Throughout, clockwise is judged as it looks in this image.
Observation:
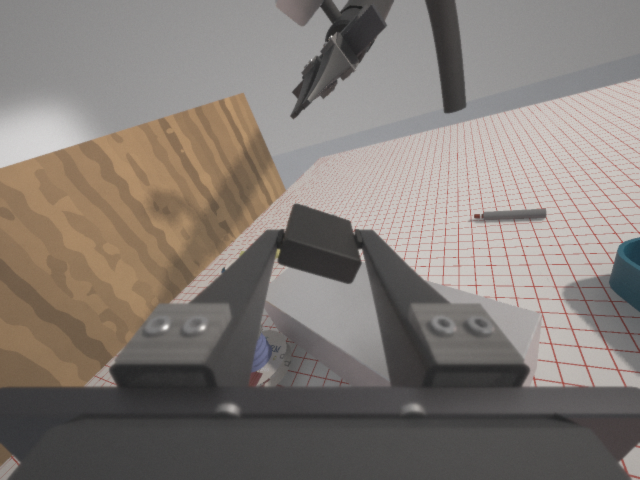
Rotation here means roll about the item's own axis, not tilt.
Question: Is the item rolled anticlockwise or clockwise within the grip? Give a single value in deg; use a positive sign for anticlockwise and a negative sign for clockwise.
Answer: -19
